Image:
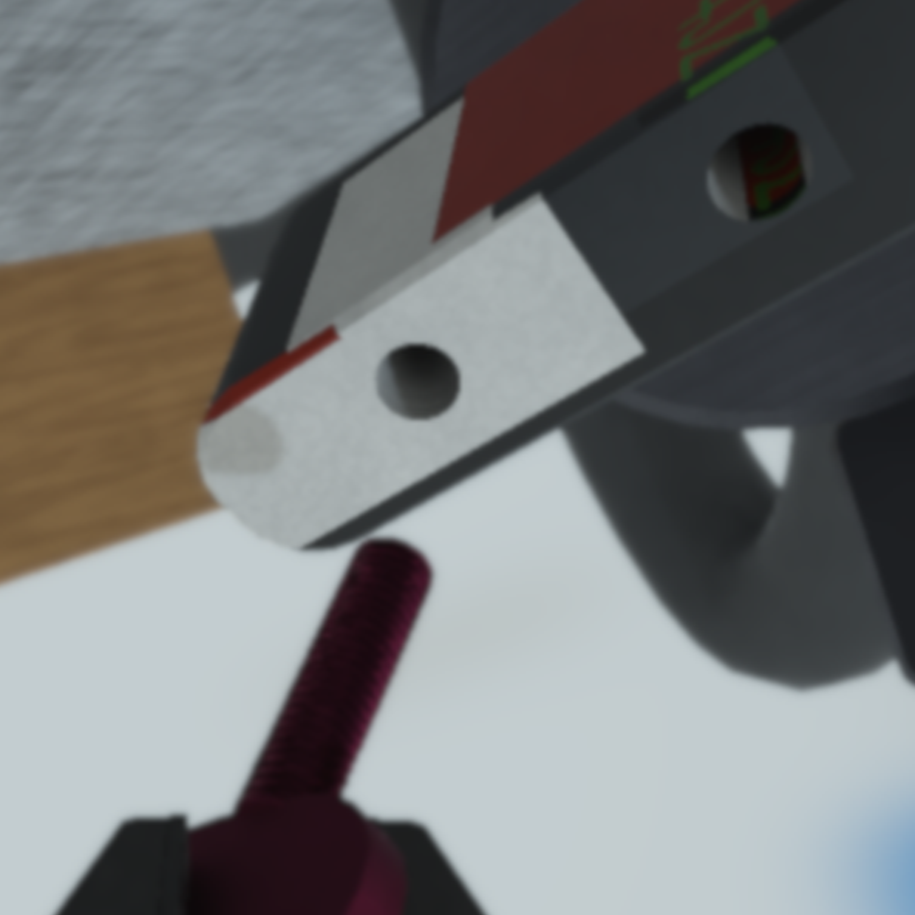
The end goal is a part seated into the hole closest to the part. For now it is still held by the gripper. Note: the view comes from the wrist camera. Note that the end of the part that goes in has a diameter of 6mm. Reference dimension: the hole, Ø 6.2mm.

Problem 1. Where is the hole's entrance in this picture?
(417, 382)
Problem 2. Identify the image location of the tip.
(394, 566)
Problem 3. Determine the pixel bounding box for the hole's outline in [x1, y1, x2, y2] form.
[374, 342, 461, 420]
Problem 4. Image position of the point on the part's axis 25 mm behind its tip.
(265, 852)
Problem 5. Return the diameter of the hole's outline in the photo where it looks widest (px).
87 px
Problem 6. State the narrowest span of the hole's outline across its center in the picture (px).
77 px
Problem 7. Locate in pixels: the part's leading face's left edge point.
(354, 553)
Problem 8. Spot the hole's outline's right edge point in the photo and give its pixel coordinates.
(460, 390)
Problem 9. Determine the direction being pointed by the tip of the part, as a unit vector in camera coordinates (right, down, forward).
[0.35, -0.74, 0.57]
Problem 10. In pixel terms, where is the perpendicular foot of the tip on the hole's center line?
(397, 481)
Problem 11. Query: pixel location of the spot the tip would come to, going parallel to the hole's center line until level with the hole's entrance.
(413, 464)
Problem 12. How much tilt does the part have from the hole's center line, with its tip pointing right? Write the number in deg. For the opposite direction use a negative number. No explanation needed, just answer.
+10
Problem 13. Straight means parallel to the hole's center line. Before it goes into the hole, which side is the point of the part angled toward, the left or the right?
It's angled toward the right.
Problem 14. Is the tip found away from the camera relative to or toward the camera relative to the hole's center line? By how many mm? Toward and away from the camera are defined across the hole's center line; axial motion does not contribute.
away, 7 mm
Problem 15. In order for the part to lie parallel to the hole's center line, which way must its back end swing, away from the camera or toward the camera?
toward
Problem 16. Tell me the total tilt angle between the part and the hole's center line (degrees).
14 degrees
